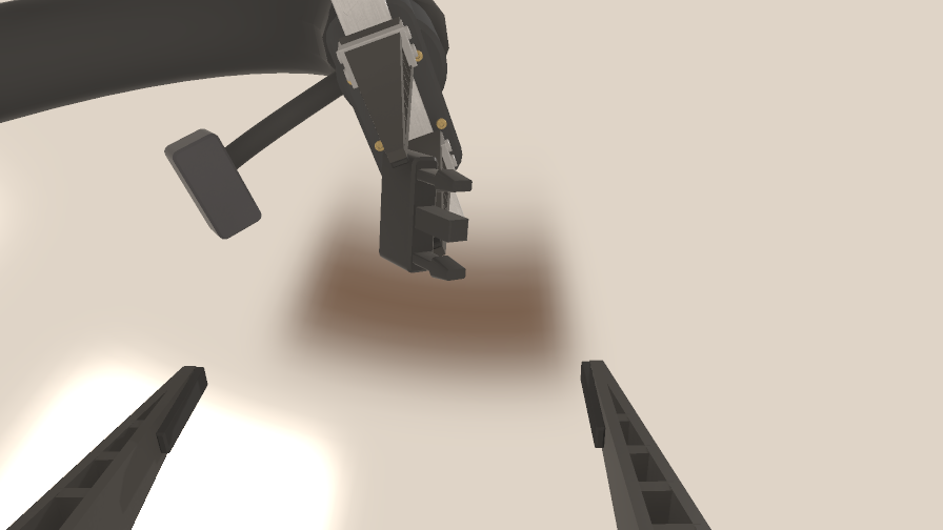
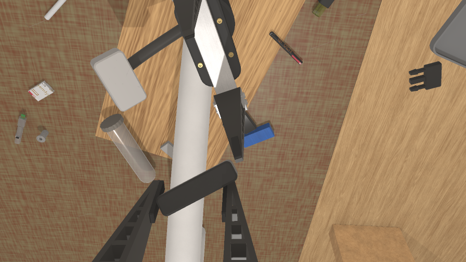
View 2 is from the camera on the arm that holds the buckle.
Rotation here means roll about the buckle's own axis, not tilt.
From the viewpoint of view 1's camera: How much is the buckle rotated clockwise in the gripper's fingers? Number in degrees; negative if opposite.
+27

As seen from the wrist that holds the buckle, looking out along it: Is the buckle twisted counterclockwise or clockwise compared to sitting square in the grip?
counterclockwise

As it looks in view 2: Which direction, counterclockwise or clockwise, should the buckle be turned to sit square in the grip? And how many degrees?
clockwise, 27°

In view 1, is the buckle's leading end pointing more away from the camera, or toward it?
toward

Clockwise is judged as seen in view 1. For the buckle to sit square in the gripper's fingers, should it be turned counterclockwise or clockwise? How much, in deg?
counterclockwise, 27°
